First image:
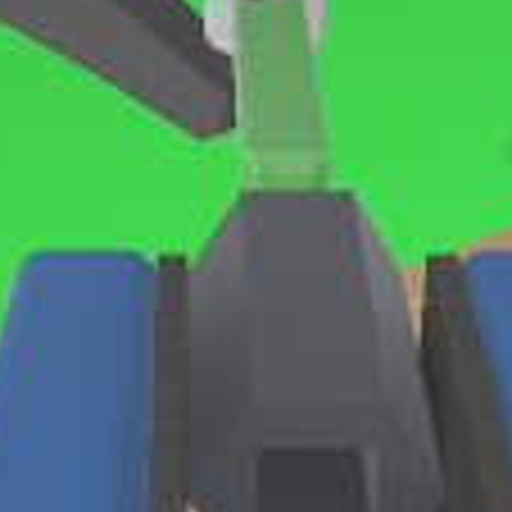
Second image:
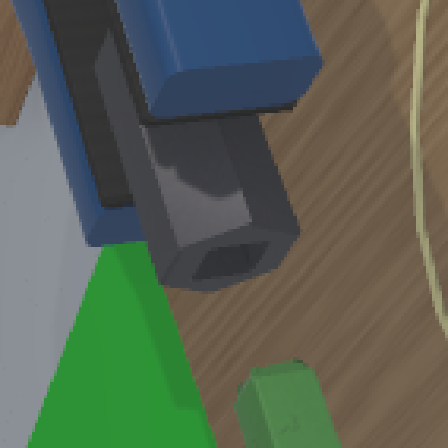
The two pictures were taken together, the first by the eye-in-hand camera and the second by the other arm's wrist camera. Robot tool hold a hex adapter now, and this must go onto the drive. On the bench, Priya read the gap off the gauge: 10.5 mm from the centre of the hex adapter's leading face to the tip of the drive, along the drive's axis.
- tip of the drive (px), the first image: (285, 197)
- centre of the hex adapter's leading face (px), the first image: (293, 271)
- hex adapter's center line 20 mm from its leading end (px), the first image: (311, 449)
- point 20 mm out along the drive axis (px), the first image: (301, 348)
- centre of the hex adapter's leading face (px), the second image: (230, 261)
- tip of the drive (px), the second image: (268, 372)
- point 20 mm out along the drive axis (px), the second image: (200, 169)
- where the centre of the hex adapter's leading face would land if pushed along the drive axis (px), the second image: (268, 372)
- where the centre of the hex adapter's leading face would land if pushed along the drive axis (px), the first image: (285, 197)
